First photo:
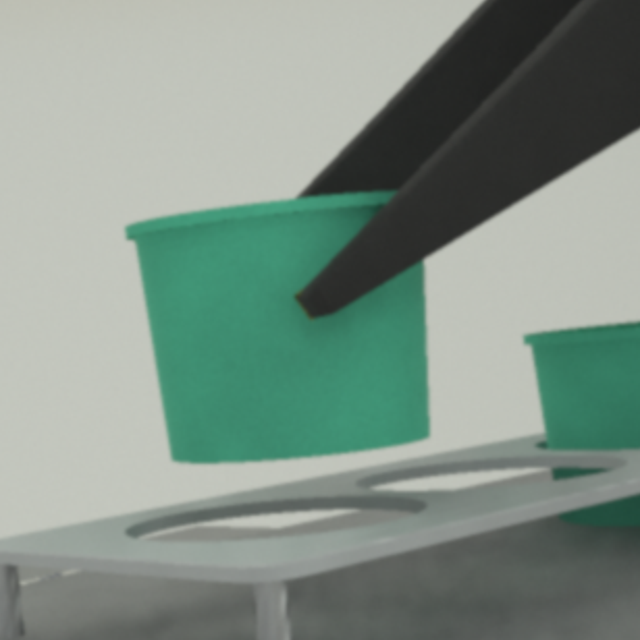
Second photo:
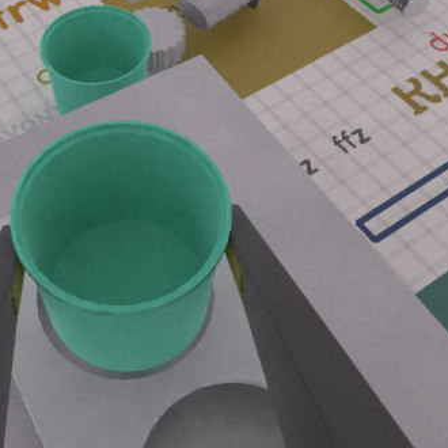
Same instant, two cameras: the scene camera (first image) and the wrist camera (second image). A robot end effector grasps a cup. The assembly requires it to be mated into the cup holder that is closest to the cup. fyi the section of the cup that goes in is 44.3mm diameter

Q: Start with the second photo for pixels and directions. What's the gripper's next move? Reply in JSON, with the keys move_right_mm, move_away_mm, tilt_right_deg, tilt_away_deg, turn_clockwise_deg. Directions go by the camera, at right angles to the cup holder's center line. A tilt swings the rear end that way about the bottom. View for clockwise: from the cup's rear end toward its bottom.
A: {"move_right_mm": -0.6, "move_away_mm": 6.1, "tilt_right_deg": 0, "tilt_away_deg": 0, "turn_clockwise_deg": 0}
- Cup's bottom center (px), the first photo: (299, 447)
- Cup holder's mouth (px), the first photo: (274, 517)
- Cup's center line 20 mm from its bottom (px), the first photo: (287, 332)
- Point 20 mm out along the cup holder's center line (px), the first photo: (262, 401)
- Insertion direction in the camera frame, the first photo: [0.10, 0.99, 0.03]
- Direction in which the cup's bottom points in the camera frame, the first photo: [0.10, 0.99, 0.03]
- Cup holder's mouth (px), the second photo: (124, 288)
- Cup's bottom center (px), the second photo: (127, 289)
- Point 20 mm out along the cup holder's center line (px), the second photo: (121, 253)
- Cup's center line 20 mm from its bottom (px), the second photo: (123, 251)
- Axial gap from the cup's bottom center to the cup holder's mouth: 11.4 mm
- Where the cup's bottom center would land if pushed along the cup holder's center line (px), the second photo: (128, 308)
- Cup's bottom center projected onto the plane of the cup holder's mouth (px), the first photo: (306, 512)
